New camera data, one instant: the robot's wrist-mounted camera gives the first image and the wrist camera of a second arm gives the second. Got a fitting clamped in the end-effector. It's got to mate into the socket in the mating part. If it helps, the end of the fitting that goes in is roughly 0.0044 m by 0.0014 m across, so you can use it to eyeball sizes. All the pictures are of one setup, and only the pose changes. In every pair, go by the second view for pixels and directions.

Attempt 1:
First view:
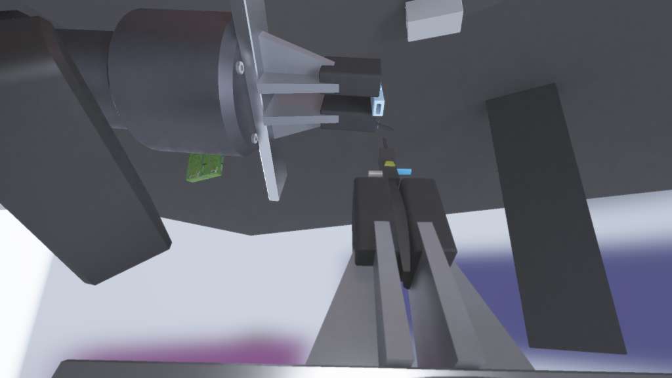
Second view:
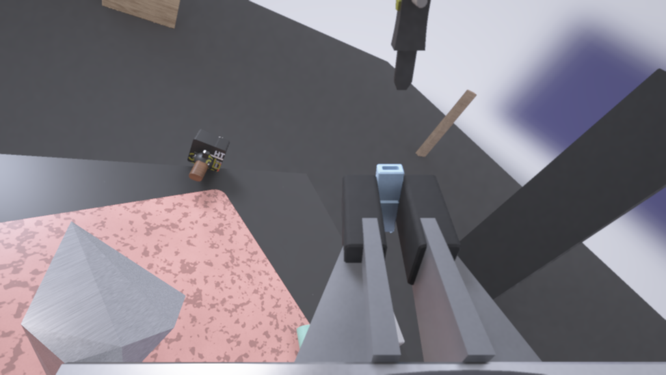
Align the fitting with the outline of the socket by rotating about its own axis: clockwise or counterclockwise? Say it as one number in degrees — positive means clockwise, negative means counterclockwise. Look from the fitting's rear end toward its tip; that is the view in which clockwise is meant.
0
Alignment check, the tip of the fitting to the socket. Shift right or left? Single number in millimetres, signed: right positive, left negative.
0.0
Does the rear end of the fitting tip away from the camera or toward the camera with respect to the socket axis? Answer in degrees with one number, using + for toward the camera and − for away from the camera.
0
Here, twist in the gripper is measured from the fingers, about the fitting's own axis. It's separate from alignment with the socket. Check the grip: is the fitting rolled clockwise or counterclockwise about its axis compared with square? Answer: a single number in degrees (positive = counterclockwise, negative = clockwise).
0
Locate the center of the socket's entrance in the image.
(390,168)
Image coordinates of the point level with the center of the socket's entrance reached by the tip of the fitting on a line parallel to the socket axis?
(390,168)
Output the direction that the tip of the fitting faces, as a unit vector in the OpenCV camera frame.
[0.00, 0.78, 0.63]

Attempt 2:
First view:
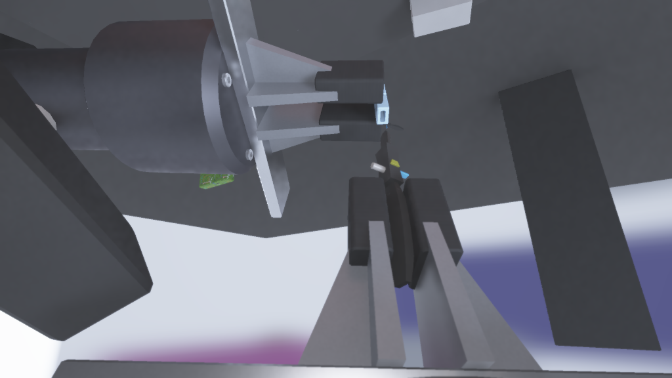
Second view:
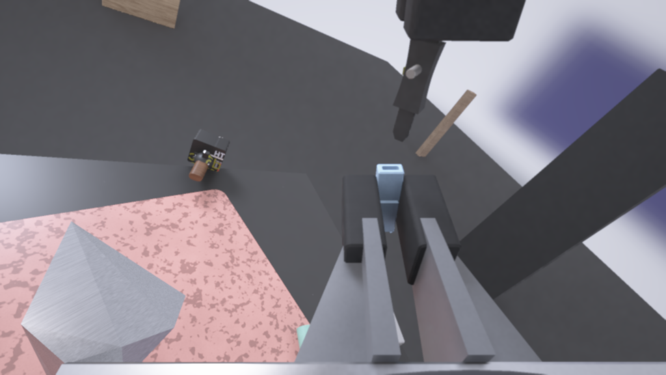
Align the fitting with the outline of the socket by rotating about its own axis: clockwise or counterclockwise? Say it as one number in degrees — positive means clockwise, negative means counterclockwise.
-32
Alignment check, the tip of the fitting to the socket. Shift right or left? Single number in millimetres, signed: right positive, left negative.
-1.2
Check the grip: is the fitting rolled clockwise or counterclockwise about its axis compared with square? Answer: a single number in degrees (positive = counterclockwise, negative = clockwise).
-28
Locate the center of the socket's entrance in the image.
(390,168)
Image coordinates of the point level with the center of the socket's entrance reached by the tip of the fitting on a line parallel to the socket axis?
(394,168)
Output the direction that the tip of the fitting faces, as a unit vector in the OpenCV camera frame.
[-0.13, 0.77, 0.63]
